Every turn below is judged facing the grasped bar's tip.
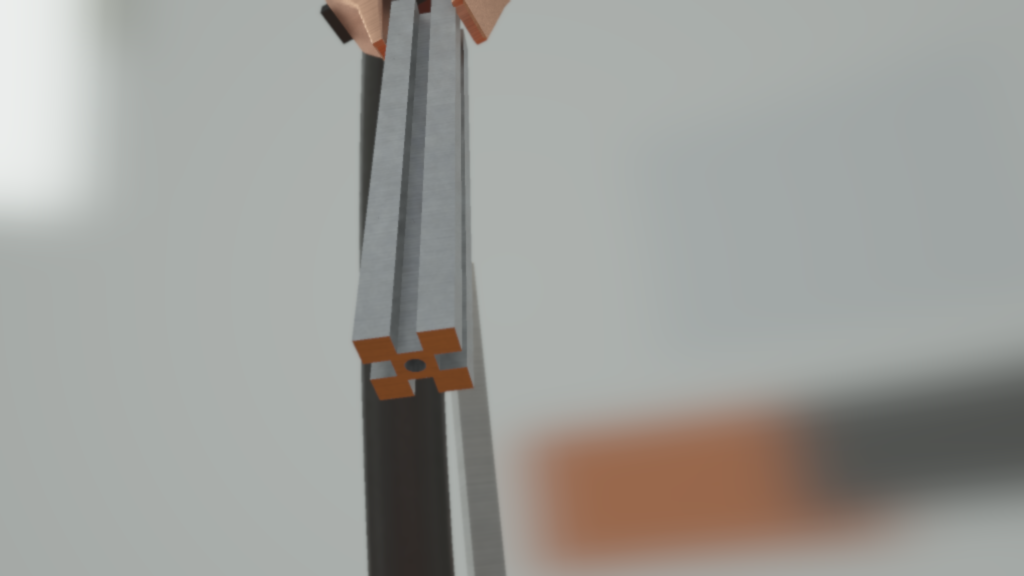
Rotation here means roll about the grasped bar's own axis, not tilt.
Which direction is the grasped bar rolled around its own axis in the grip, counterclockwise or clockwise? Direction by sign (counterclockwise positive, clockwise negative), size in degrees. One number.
-19

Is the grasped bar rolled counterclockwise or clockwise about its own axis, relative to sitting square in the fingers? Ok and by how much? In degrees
clockwise, 19 deg

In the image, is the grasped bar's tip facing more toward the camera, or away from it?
toward
